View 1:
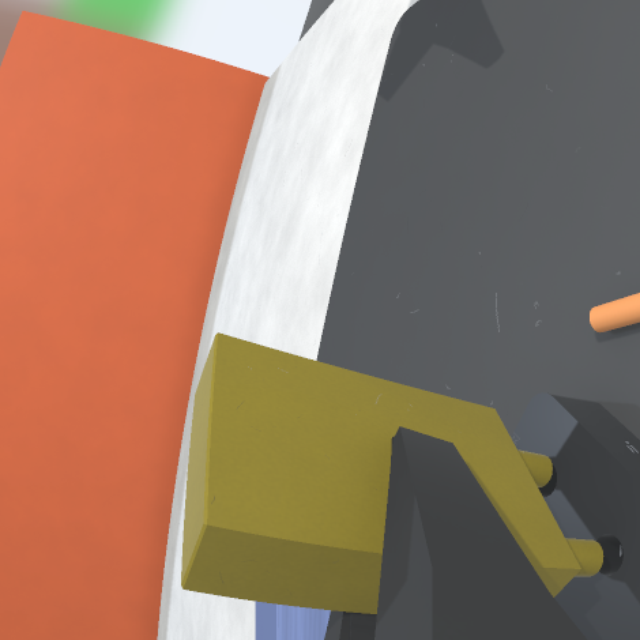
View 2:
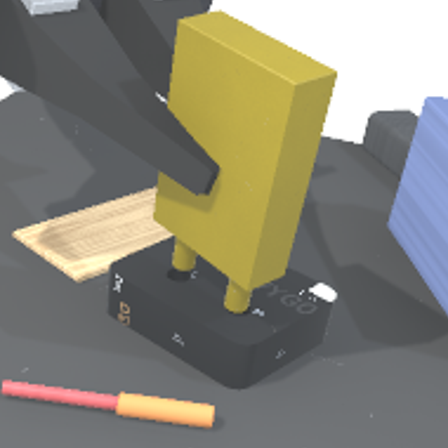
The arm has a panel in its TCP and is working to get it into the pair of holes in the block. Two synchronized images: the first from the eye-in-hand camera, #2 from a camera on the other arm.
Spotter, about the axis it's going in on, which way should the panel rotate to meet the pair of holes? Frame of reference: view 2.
Counterclockwise
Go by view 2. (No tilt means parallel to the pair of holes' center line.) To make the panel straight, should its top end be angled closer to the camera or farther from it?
It should be angled farther from the camera.
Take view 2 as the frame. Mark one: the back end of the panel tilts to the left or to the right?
right
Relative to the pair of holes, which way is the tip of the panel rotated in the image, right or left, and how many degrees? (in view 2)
Left, 2 degrees
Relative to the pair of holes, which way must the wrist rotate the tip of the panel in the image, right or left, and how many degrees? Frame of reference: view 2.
Right, 2 degrees
